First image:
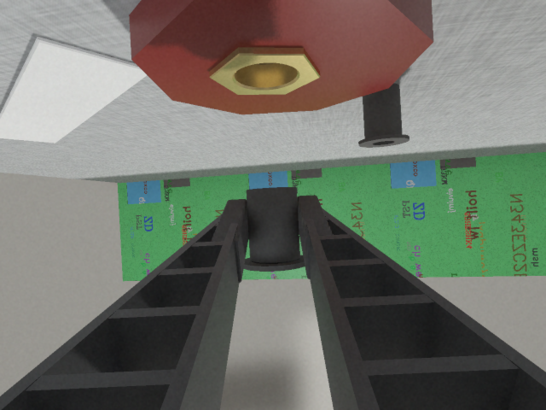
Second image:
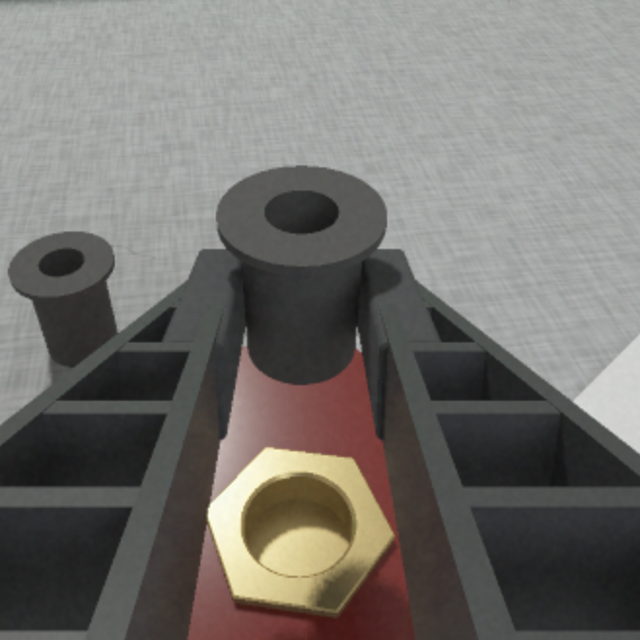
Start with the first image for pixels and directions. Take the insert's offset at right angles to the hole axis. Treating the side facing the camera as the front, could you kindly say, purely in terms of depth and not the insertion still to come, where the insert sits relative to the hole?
Behind it
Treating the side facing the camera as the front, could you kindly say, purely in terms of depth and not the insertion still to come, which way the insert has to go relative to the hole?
Toward the front
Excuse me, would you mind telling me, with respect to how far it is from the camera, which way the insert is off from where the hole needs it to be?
Too far from the camera
